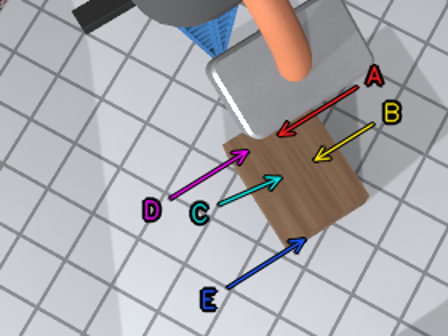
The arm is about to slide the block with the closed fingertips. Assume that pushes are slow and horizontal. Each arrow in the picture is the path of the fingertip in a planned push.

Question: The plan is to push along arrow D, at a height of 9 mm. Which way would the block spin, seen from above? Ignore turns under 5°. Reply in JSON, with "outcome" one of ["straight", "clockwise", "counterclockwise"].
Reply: {"outcome": "clockwise"}
